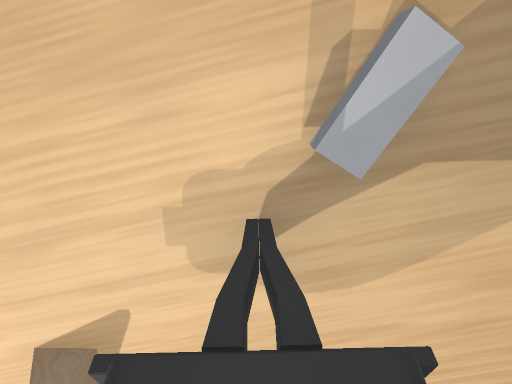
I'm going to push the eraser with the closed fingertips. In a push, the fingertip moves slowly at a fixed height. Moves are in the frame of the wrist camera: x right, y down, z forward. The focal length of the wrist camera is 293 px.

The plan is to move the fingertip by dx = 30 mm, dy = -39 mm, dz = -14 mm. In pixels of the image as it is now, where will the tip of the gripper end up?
(326, 146)

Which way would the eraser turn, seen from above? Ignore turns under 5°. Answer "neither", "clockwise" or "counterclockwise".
neither
